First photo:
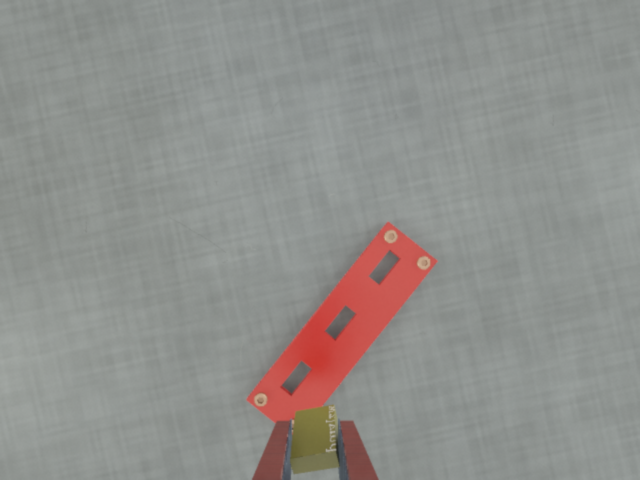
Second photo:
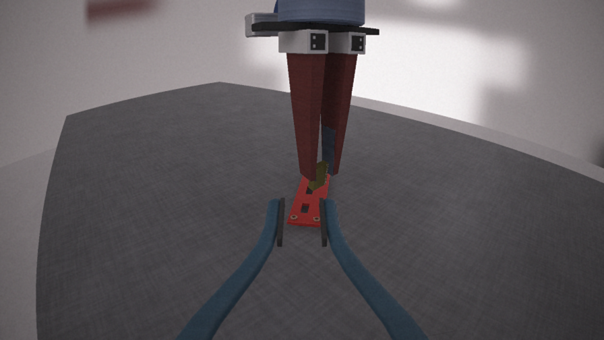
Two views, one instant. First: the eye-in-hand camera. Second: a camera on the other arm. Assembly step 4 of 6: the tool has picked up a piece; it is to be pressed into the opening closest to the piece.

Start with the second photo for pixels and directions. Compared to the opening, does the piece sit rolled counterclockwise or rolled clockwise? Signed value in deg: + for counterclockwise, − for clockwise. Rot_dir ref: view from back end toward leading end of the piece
-39

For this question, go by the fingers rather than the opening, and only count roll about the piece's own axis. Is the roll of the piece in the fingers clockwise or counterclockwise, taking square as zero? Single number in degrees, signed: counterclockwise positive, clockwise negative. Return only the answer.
13

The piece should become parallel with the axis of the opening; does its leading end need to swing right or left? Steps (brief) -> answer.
Leading end at x=317, y=185
20 mm back along its center line: x=319, y=168
If it were straight, that would be at x=317, y=166
The difference has a component of 1.6 px right
At about 1.12 px/mm, that's 1.6 / 1.12 = 1.4 mm
Its back end leans asin(1.4 / 20) = 4° that way, so its leading end points left
=> right

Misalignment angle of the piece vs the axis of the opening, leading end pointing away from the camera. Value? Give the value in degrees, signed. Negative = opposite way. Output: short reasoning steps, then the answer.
Leading end at x=317, y=185
20 mm back along its center line: x=319, y=168
If it were straight, that would be at x=317, y=166
The difference has a component of 1.7 px closer to the camera
At about 0.47 px/mm, that's 1.7 / 0.47 = 3.6 mm
Its back end leans asin(3.6 / 20) = 10° that way, so its leading end points farther from the camera
=> 10

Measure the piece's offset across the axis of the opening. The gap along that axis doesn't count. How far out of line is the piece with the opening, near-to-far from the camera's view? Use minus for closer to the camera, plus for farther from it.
+0.8 mm

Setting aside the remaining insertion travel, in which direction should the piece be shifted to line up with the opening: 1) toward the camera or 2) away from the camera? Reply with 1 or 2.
1
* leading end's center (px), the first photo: x=316, y=414
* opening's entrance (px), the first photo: x=296, y=378
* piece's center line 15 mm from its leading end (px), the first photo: x=315, y=442
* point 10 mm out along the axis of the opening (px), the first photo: x=295, y=387
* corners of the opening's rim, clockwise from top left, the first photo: x=301, y=360, x=312, y=369, x=291, y=396, x=279, y=387
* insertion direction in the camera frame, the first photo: [0.00, 0.00, 1.00]
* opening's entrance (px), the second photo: x=304, y=208
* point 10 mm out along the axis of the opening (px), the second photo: x=304, y=199
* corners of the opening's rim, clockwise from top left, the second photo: x=302, y=203, x=309, y=203, x=307, y=213, x=299, y=212
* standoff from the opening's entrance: 24.3 mm
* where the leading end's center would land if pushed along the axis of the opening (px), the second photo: x=316, y=207
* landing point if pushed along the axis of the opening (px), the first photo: x=316, y=388
